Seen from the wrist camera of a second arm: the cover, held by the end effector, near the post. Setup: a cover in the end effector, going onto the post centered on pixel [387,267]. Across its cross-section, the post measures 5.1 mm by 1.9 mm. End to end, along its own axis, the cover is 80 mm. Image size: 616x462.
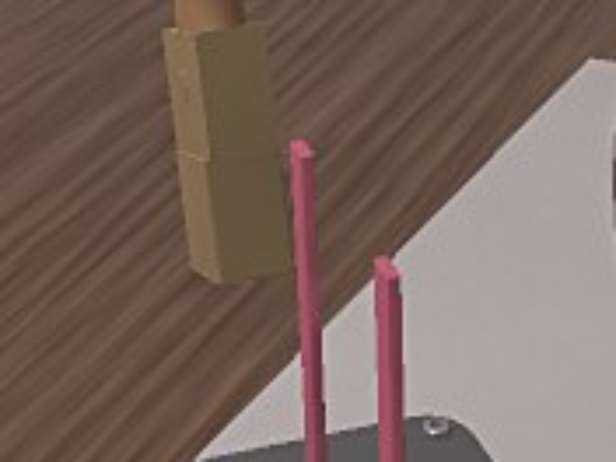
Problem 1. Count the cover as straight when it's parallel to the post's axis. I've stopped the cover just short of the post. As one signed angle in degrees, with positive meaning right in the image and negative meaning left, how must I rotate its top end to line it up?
4.5°

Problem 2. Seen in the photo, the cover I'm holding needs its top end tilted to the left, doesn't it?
No

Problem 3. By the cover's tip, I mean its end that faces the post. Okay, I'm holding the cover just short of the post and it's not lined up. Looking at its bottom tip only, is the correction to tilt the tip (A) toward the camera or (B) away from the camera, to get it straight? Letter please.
B

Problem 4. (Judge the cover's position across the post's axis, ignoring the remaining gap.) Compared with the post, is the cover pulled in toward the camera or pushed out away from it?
Pulled in

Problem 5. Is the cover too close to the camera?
Yes.

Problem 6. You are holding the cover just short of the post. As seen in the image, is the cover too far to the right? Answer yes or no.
No

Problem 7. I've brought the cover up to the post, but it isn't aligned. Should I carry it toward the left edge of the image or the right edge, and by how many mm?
The right edge, 16 mm

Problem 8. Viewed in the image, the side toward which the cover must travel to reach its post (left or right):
Right
